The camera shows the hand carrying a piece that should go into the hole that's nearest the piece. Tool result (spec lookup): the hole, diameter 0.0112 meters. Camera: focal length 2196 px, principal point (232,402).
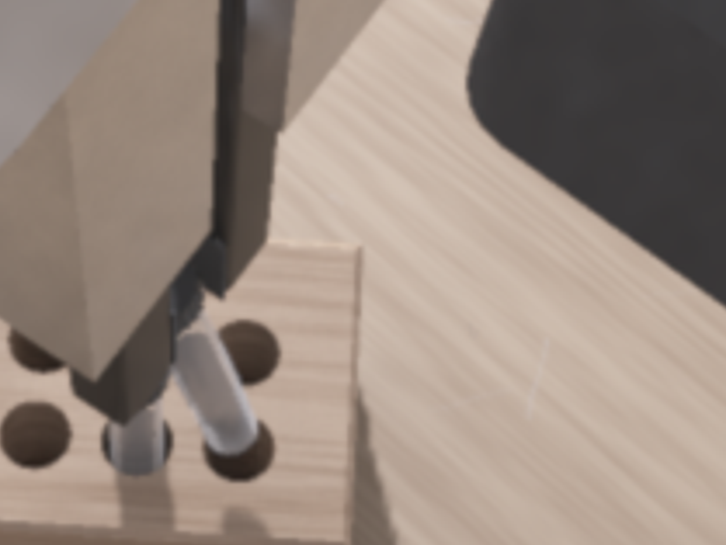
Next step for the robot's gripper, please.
Swing the piece's rear end 10° to the right and 2° further from the camera, pivoting on its tip. Shift the piece 1 mm to the right. Then slide it straight in.
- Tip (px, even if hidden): (231,430)
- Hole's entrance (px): (238,447)
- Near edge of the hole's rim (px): (235,482)
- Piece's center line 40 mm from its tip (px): (186,338)
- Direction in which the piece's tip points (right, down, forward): [0.15, 0.31, 0.94]
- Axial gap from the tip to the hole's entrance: 6 mm
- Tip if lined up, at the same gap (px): (239,435)
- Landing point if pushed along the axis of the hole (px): (230,442)
